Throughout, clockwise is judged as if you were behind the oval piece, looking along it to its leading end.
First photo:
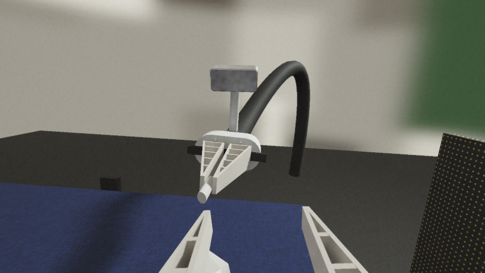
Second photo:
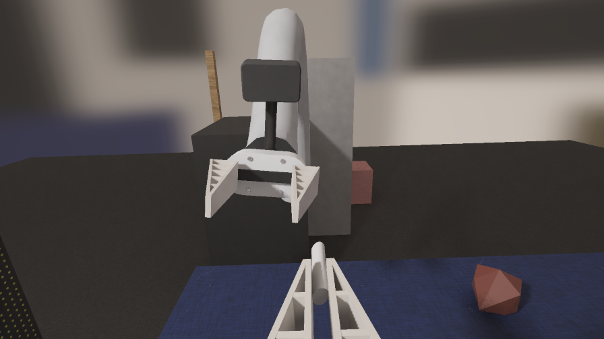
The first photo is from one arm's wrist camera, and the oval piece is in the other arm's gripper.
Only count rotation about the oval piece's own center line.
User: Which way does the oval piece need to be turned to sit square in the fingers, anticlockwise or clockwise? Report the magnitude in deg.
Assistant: Anticlockwise, 22.7°
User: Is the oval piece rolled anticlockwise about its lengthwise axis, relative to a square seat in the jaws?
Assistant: No
